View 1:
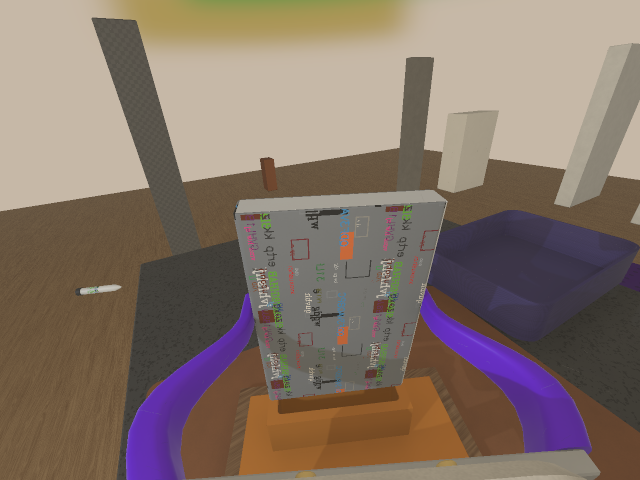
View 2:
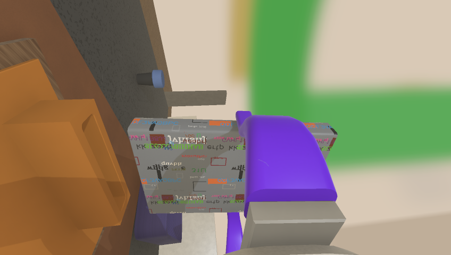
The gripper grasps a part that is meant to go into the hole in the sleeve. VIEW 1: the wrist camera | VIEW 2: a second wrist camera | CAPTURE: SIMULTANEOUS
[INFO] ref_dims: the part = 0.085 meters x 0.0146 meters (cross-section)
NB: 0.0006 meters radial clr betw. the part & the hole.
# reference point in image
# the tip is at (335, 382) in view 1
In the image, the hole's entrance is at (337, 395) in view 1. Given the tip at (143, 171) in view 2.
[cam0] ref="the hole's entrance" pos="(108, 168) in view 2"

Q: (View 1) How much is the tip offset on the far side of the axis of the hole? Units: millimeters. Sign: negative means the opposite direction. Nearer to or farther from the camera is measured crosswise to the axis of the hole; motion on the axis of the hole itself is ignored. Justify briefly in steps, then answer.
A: View 1: tip at (335, 382), hole at (337, 395)
View 2: tip at (143, 171), hole at (108, 168)
Let g be the gap along the axis, d the offset away from view 1's camera, and s the offset to the right in view 1
s ≈ -1.2 mm
In view 1 it looks 7.9 mm out along the axis: 0.55 g + 0.84 d = 7.9
In view 2 it looks 21.6 mm out along the axis: 0.91 g + 0.33 d + 0.25 s = 21.6
Solving: g = 27.1 mm, d = -8.3 mm
=> -8.3

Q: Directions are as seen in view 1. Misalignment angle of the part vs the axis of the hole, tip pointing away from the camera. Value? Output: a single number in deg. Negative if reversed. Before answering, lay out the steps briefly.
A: Tip at (335, 382)
50 mm back along its center line: (337, 329)
If it were straight, that would be at (333, 324)
The difference has a component of 5.0 px closer to the camera
At about 1.31 px/mm, that's 5.0 / 1.31 = 3.8 mm
Its tail end leans asin(3.8 / 50) = 4° that way, so its tip points farther from the camera
=> 4

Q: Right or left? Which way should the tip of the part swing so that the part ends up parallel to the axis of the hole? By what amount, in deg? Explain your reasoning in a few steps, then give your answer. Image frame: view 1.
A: Tip at (335, 382)
50 mm back along its center line: (337, 329)
If it were straight, that would be at (333, 324)
The difference has a component of 3.8 px right
At about 1.77 px/mm, that's 3.8 / 1.77 = 2.1 mm
Its tail end leans asin(2.1 / 50) = 2° that way, so its tip points left
=> 2 degrees right

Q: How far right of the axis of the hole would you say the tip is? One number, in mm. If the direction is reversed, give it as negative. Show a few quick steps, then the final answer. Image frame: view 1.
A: Tip at (335, 382), hole at (337, 395)
Gap along the axis ≈ 27.1 mm
Pushed straight in, it lands at (336, 407)
Its miss has a component of 1.7 px left
Scale that way ≈ 1.41 px/mm
Offset = 1.7 / 1.41 = 1.2 mm
=> -1.2

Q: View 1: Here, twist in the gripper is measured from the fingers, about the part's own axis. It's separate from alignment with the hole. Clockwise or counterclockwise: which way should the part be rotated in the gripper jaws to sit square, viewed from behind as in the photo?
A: Clockwise
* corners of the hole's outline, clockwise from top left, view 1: (278, 392), (392, 379), (399, 399), (277, 414)
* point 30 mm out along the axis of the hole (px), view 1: (336, 367)
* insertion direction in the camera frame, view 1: [0.05, 0.89, 0.45]
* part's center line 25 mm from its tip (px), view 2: (178, 171)
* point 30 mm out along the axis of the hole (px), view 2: (150, 165)
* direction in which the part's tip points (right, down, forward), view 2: [-1.00, -0.02, -0.08]
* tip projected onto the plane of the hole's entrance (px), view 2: (103, 174)

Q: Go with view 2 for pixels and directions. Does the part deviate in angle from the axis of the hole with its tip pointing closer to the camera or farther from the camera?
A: farther

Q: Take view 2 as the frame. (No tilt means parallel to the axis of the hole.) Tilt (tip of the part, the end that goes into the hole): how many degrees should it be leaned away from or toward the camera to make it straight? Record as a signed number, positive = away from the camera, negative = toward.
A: -2°

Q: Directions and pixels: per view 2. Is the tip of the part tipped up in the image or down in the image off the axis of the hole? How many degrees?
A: 5 degrees up
